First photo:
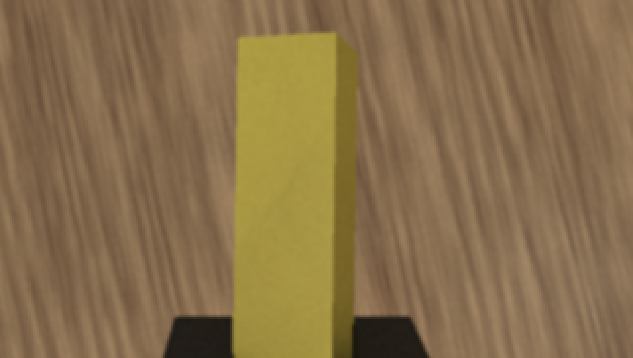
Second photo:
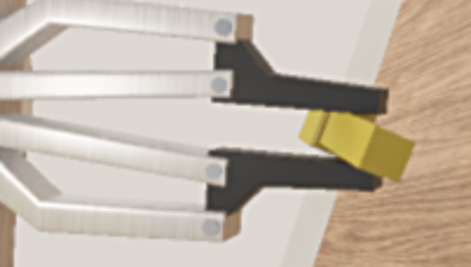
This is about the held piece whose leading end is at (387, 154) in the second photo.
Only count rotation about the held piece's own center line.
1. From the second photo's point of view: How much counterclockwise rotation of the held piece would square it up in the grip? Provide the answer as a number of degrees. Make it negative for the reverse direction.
18
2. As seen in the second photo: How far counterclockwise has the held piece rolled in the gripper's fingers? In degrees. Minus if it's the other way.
-18
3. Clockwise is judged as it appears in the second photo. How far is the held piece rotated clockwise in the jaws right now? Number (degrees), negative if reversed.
18
